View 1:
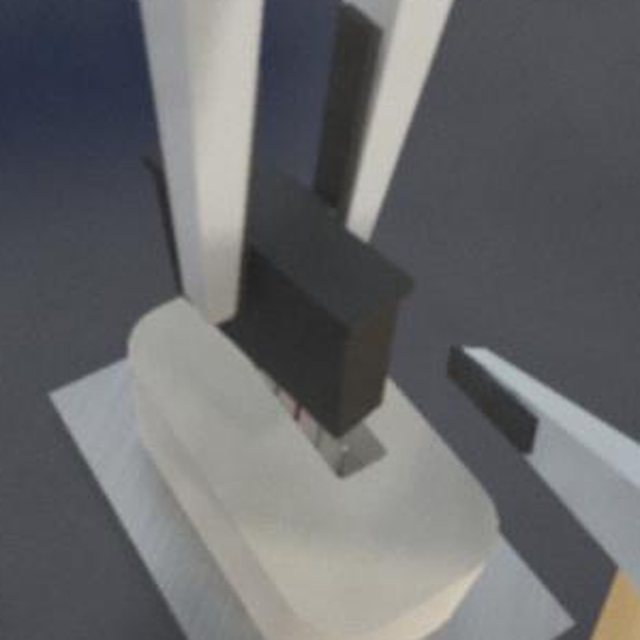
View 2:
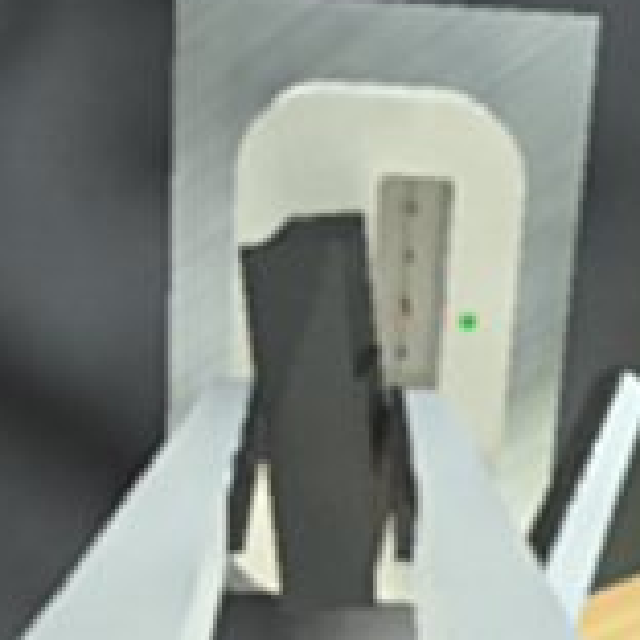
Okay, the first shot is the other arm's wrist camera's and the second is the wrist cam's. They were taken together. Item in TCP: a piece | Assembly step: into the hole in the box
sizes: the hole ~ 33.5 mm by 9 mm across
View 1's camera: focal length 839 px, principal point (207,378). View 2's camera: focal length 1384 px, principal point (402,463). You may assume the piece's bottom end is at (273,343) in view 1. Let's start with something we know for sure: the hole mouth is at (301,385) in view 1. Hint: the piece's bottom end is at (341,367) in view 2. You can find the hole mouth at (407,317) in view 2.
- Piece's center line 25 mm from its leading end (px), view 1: (268,214)
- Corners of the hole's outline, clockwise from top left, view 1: (221,324), (267,303), (390,453), (340,481)
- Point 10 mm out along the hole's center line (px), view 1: (306,347)
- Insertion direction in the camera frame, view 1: [0.01, 0.57, 0.82]
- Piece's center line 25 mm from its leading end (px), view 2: (310,433)
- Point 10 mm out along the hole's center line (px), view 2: (409,336)
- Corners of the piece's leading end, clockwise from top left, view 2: (285,216), (366,209), (394,508), (318,513)
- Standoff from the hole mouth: 18 mm
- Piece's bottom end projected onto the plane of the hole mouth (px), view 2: (344,329)
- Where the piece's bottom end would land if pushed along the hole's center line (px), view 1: (267,415)
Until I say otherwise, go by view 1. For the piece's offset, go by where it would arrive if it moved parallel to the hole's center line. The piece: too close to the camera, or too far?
Too close
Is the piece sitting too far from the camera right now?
No
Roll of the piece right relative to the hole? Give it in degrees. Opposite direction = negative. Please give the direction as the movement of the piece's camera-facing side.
+9
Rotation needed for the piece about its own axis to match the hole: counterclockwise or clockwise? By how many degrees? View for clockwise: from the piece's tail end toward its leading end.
Clockwise, 9°
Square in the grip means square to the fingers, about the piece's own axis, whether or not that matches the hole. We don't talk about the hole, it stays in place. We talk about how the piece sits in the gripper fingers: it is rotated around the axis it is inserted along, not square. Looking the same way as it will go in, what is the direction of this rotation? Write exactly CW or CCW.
CCW
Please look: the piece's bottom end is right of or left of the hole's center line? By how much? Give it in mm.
Left, 5 mm
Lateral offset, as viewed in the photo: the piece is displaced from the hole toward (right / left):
Left
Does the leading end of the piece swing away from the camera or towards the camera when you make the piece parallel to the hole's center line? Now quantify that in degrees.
Towards, 3°
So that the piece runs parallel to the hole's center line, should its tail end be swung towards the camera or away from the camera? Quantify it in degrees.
Away, 3°
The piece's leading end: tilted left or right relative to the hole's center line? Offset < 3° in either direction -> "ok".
Right
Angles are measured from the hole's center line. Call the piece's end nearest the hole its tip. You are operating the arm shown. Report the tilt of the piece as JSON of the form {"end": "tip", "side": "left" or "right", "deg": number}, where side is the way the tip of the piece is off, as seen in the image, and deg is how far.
{"end": "tip", "side": "right", "deg": 4}
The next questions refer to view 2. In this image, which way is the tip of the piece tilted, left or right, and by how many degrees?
Right, 5 degrees
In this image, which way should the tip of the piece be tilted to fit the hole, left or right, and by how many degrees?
Left, 5 degrees
